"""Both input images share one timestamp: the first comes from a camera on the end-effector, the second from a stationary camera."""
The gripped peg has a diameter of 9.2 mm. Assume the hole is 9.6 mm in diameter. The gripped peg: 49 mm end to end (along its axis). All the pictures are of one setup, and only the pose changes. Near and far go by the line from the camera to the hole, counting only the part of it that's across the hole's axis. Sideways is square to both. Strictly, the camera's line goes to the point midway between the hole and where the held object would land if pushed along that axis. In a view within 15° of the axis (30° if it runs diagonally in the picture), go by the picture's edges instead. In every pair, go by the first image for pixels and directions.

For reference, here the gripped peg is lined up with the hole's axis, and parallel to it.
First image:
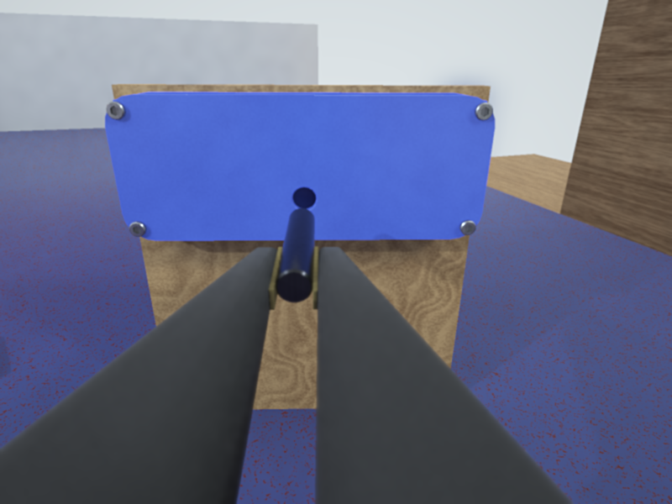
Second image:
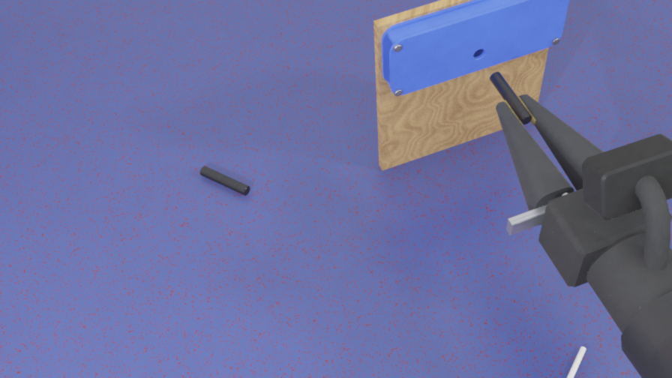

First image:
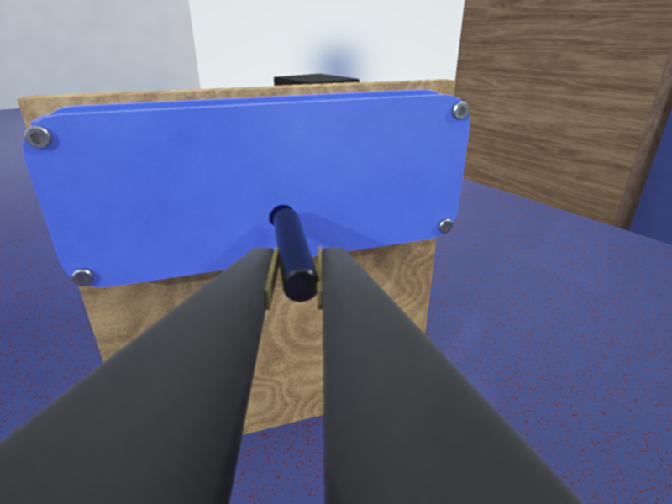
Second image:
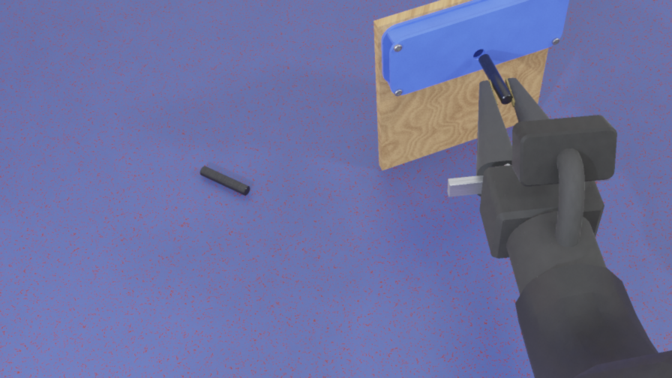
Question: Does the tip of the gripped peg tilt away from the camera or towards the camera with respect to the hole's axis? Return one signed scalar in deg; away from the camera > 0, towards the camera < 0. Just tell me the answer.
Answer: 6.6
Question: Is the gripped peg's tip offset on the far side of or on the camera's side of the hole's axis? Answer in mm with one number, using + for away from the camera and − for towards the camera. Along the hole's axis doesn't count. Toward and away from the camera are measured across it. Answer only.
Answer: -1.5
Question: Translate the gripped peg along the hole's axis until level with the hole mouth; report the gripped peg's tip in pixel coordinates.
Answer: (282, 213)

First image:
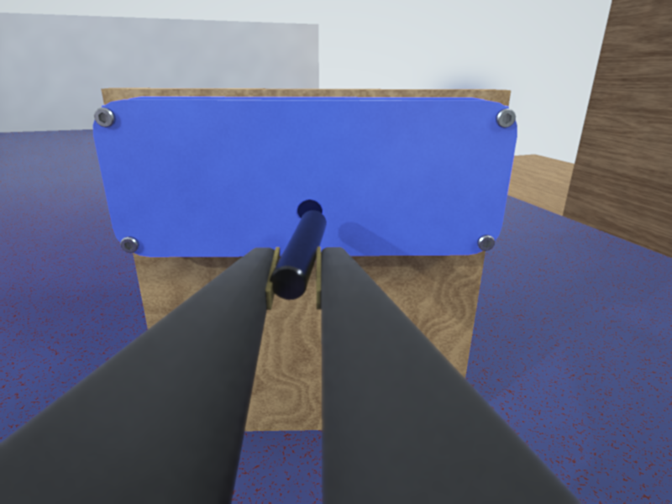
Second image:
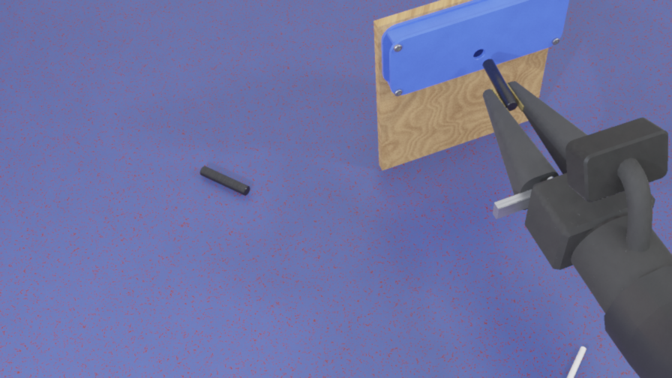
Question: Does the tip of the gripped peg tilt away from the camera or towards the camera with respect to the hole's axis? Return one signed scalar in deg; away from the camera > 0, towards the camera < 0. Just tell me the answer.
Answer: 1.5
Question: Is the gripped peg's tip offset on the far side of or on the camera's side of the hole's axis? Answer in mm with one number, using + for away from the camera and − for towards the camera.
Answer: -0.1
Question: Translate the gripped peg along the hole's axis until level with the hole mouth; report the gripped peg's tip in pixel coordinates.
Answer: (314, 212)

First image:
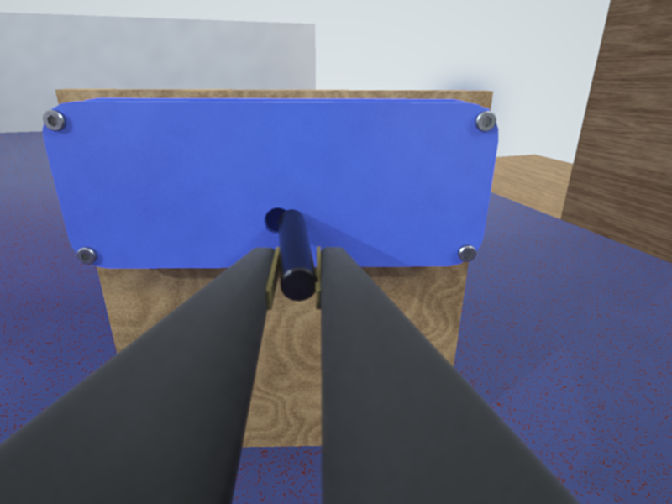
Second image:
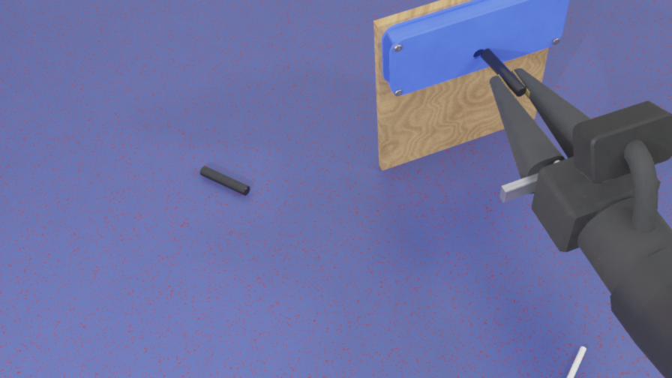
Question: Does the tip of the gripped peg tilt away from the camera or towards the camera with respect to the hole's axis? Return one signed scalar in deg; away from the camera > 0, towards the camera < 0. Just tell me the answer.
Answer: 2.3
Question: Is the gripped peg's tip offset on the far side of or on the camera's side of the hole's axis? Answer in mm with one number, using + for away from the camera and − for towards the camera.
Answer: -1.4
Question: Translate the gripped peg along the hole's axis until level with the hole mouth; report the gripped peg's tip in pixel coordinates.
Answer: (291, 220)
